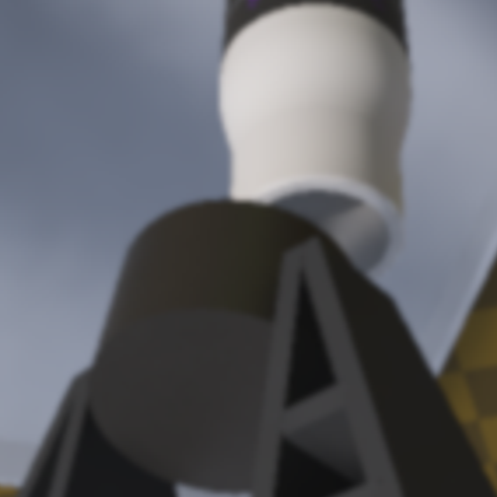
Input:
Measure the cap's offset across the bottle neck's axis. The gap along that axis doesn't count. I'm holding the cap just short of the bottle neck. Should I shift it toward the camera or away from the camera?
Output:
I should shift it away from the camera.

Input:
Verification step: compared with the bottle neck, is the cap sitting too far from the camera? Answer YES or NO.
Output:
NO

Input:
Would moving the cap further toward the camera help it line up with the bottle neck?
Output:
No

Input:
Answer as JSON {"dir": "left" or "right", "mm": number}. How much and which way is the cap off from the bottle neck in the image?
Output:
{"dir": "left", "mm": 9}

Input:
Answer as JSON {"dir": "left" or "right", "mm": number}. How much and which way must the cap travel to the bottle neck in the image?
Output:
{"dir": "right", "mm": 9}

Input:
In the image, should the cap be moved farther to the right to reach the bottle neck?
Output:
Yes

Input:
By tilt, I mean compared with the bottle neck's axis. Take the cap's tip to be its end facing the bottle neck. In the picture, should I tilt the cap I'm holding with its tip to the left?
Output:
Yes

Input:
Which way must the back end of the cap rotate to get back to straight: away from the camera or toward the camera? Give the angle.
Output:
Away from the camera, 8°

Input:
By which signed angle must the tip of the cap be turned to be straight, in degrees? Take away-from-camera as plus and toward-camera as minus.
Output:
-8°
